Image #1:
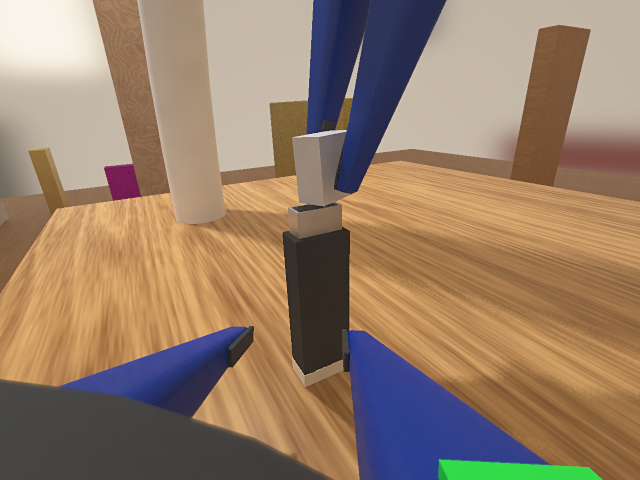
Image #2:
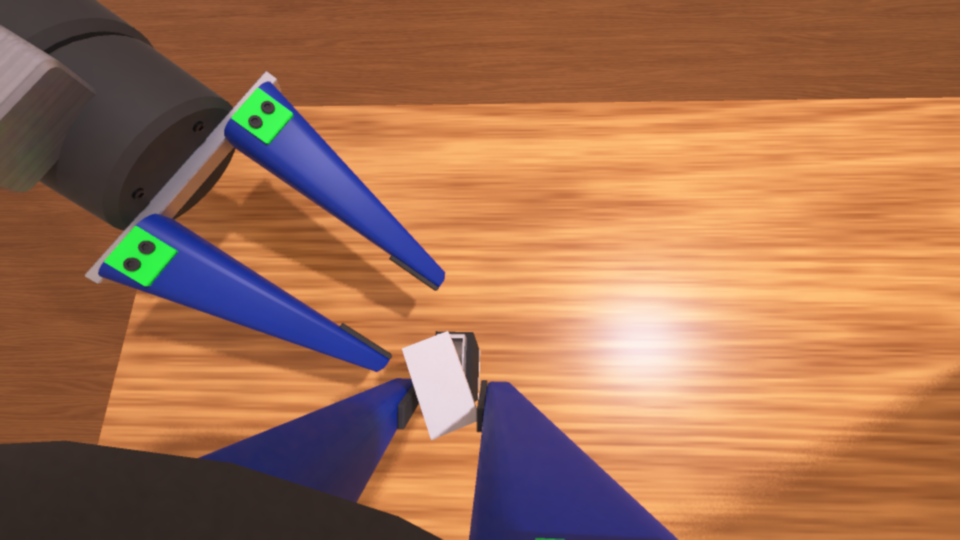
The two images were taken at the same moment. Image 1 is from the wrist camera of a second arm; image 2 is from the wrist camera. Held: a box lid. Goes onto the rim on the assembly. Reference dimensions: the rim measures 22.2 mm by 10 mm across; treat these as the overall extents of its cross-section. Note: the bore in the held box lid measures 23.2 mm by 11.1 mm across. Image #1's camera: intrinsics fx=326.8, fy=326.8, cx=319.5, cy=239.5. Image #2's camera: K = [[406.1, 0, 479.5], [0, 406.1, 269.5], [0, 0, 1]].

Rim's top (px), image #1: (314, 206)
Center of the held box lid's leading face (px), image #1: (329, 197)
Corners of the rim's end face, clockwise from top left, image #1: (287, 207), (330, 199), (341, 204), (297, 213)
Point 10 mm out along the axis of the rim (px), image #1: (314, 184)
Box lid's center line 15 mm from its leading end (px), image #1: (327, 163)
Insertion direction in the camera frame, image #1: [0.03, 0.92, 0.38]
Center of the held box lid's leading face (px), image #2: (447, 388)
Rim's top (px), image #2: (449, 365)
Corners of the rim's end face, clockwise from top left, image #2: (437, 333), (464, 334), (462, 397), (433, 397)
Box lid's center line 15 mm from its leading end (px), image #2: (443, 385)
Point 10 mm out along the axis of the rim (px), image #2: (446, 363)
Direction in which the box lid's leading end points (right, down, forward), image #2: [0.00, 0.32, 0.95]
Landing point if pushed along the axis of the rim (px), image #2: (448, 388)
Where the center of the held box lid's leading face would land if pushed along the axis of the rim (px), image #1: (330, 203)
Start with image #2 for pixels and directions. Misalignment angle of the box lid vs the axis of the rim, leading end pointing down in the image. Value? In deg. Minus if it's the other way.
2.4
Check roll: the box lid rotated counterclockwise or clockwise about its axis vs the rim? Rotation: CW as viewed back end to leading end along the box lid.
Counterclockwise
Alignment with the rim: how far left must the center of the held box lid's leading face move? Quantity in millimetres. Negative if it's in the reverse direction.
-0.2
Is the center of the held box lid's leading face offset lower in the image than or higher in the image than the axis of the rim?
Lower
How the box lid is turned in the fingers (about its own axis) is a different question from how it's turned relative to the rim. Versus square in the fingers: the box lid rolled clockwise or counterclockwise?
Counterclockwise
